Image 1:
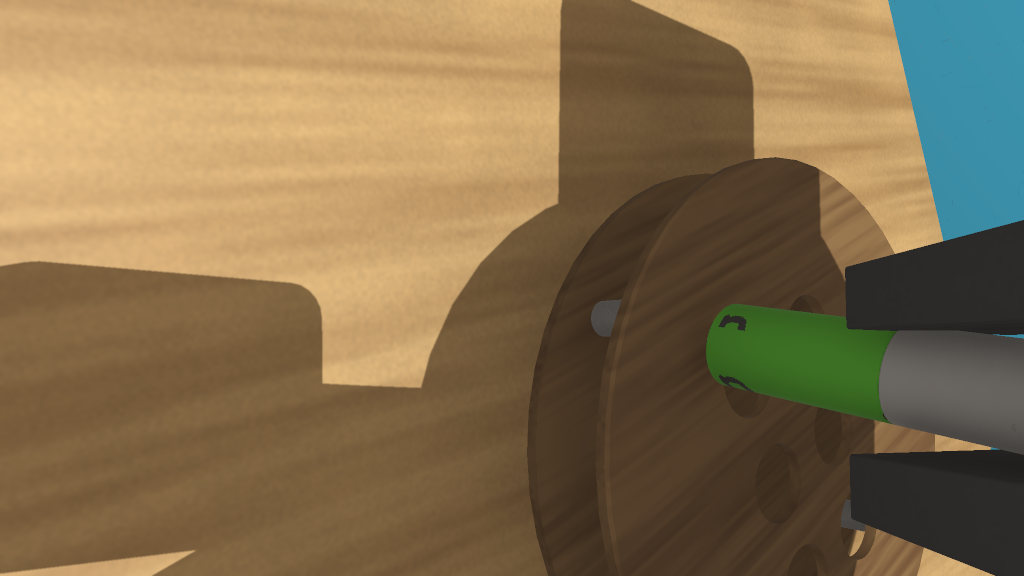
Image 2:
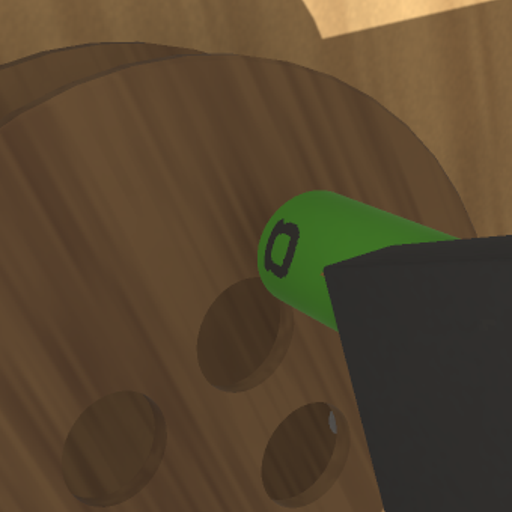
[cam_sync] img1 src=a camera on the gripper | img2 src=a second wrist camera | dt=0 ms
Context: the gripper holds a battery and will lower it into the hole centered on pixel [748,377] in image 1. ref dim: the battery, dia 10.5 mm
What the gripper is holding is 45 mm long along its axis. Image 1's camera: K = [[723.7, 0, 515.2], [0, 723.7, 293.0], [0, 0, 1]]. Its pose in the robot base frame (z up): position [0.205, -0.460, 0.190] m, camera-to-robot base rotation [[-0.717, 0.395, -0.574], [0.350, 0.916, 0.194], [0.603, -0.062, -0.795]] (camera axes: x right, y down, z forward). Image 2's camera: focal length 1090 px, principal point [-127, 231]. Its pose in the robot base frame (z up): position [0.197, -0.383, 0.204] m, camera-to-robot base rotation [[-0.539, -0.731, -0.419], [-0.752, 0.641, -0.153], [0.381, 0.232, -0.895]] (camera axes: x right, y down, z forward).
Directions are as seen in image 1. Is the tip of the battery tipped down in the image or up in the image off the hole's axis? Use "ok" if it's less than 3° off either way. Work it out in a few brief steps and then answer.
Tip at [730, 344]
30 mm back along its center line: [995, 390]
If it were straight, that would be at [997, 342]
The difference has a component of 48.5 px down in the image
At about 10.67 px/mm, that's 48.5 / 10.67 = 4.5 mm
Its back end leans asin(4.5 / 30) = 9° that way, so its tip points up in the image
Answer: Up

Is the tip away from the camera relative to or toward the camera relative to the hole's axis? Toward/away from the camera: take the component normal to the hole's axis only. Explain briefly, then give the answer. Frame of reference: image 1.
Image 1: tip at [730, 344], hole at [748, 377]
Image 2: tip at [307, 246], hole at [246, 335]
Let g be the gap along the axis, d the offset away from image 1's camera, and s the offset downward in image 1
s ≈ -4.3 mm
In image 1 it looks -2.2 mm out along the axis: 0.82 g + 0.58 d + 0.01 s = -2.2
In image 2 it looks -9.4 mm across the axis (down is positive): 0.81 d + 0.58 s = -9.4
Solving: g = 3.4 mm, d = -8.5 mm
Answer: Toward
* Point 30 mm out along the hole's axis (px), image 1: [995, 386]
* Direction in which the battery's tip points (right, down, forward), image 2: [-0.24, -0.27, 0.93]
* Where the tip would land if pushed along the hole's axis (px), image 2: [281, 238]
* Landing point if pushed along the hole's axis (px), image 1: [709, 344]
